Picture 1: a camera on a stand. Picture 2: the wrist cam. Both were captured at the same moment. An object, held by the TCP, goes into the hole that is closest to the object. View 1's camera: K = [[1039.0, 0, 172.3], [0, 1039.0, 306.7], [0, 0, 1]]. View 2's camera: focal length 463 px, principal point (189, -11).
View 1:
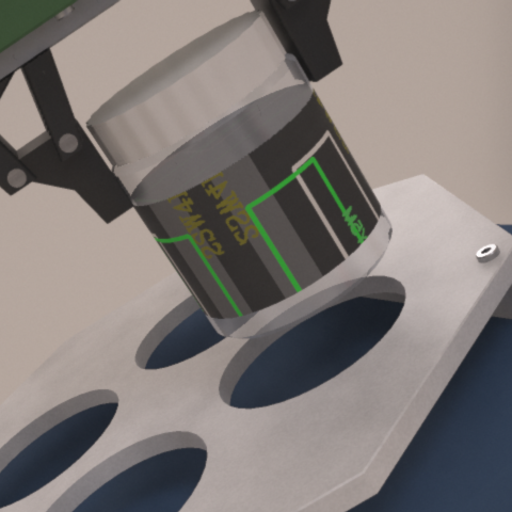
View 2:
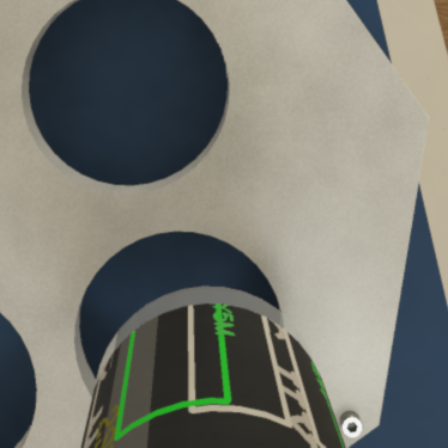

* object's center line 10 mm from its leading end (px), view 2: (210, 431)
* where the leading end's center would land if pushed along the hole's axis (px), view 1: (333, 326)
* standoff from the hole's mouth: 16.2 mm
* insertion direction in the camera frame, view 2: [-0.01, 0.02, 1.00]
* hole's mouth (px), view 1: (309, 339)
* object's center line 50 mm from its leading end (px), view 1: (208, 126)
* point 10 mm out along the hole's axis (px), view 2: (179, 365)

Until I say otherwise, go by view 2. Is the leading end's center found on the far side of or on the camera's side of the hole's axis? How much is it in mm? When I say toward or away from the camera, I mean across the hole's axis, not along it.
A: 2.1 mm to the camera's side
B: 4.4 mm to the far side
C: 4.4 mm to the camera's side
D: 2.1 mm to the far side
D

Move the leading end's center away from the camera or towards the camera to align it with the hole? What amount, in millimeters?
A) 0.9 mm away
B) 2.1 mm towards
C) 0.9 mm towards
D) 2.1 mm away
B

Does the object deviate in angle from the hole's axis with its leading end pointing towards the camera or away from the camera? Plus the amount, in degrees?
towards, 1°
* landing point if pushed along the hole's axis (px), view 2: (205, 344)
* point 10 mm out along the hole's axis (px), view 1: (291, 311)
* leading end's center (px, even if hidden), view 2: (208, 392)
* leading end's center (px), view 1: (303, 279)
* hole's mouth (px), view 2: (179, 337)
